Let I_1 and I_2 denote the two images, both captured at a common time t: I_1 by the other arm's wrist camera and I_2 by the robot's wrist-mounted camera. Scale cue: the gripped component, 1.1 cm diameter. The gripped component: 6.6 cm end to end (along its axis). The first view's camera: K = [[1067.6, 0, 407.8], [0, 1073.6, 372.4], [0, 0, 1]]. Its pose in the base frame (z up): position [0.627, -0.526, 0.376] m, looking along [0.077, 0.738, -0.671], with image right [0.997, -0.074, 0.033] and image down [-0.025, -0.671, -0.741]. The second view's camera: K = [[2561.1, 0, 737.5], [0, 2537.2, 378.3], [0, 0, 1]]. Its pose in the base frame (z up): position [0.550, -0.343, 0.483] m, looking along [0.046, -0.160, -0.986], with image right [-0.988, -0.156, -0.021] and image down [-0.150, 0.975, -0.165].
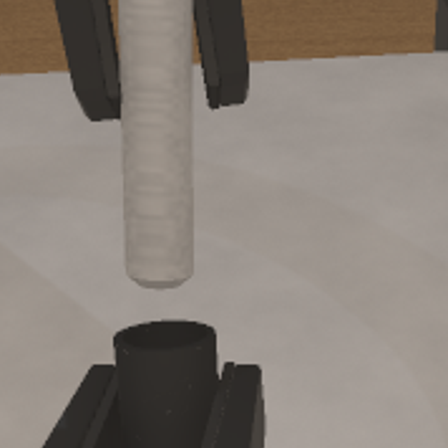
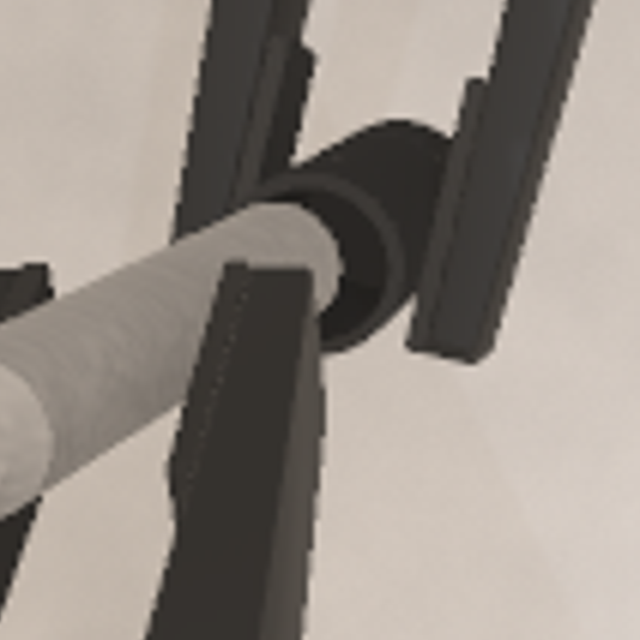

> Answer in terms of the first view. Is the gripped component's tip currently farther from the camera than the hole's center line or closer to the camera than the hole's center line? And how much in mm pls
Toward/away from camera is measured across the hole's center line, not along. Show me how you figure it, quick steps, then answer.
The first view: leading end at (159, 283), hole at (164, 334)
The second view: leading end at (284, 261), hole at (310, 265)
Let g be the gap along the axis, d the offset away from the first view's camera, and s the offset to the right in the first view
s ≈ -0.2 mm
In the first view it looks 8.5 mm out along the axis: 0.95 g + 0.3 d = 8.5
In the second view it looks -1.6 mm across the axis (down is positive): 0.82 d - 0.57 s = -1.6
Solving: g = 9.6 mm, d = -2.1 mm
Answer: Closer, 2.1 mm
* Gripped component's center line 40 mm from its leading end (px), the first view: (155, 29)
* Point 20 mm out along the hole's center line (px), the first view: (155, 218)
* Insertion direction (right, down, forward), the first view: [0.00, 0.94, 0.34]
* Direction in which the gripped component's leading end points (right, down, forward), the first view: [-0.06, 0.94, 0.33]
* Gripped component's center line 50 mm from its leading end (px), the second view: (58, 387)
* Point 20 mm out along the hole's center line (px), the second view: (252, 307)
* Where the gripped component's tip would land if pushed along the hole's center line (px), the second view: (311, 242)
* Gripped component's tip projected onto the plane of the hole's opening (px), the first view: (164, 338)
